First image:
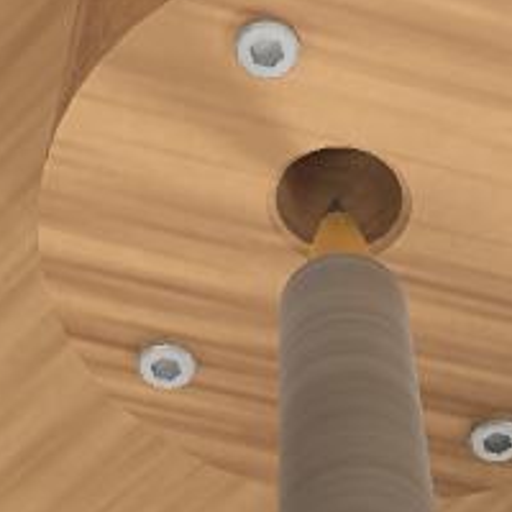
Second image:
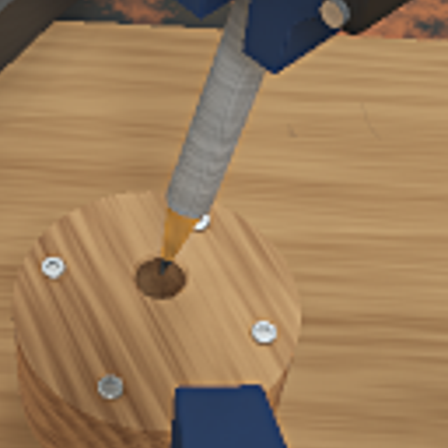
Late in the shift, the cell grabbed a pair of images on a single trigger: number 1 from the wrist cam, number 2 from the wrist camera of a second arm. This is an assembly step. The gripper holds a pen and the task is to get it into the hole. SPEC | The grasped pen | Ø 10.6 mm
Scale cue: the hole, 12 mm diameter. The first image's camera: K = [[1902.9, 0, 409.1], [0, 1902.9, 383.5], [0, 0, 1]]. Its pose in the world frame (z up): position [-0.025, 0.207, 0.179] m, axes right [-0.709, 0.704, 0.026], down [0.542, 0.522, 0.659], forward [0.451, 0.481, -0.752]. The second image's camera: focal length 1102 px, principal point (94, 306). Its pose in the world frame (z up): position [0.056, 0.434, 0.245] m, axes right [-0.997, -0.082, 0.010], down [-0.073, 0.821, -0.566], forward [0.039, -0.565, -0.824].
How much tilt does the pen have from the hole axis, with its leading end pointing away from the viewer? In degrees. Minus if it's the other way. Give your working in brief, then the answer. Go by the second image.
Leading end at (161, 273)
50 mm back along its center line: (224, 106)
If it were straight, that would be at (175, 124)
The difference has a component of 27.4 px away from the viewer
At about 3.62 px/mm, that's 27.4 / 3.62 = 7.6 mm
Its back end leans asin(7.6 / 50) = 9° that way, so its leading end points toward the viewer
Final answer: -9
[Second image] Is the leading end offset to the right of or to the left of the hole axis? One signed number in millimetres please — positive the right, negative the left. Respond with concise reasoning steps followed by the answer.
Leading end at (161, 273), hole at (160, 276)
Gap along the axis ≈ 0.3 mm
Pushed straight in, it lands at (160, 274)
Its miss has a component of 0.2 px to the right
Scale that way ≈ 4.23 px/mm
Offset = 0.2 / 4.23 = 0.0 mm
Final answer: 0.0
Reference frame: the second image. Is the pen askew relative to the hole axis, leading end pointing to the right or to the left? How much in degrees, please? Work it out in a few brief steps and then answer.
Leading end at (161, 273)
50 mm back along its center line: (224, 106)
If it were straight, that would be at (175, 124)
The difference has a component of 46.9 px to the right
At about 4.98 px/mm, that's 46.9 / 4.98 = 9.4 mm
Its back end leans asin(9.4 / 50) = 11° that way, so its leading end points to the left
Final answer: Left, 11 degrees
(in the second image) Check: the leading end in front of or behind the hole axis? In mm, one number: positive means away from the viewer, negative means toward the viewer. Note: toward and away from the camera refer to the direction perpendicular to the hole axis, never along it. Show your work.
The second image: leading end at (161, 273), hole at (160, 276)
The first image: leading end at (335, 203), hole at (339, 205)
Let g be the gap along the axis, d the offset away from the second image's camera, and s the offset to the right in the second image
s ≈ 0.0 mm
In the second image it looks 0.6 mm out along the axis: 0.59 g + 0.81 d = 0.6
In the first image it looks -0.1 mm out along the axis: 0.59 g - 0.58 d - 0.57 s = -0.1
Solving: g = 0.3 mm, d = 0.5 mm
Final answer: 0.5
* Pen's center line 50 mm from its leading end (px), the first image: (354, 471)
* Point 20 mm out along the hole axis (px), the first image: (338, 342)
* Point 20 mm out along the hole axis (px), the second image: (165, 222)
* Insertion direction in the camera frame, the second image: [-0.01, 0.57, 0.82]
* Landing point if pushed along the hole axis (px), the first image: (335, 201)
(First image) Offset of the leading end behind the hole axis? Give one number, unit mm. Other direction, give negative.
-0.4
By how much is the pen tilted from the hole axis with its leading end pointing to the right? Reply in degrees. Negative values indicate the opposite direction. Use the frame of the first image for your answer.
-2
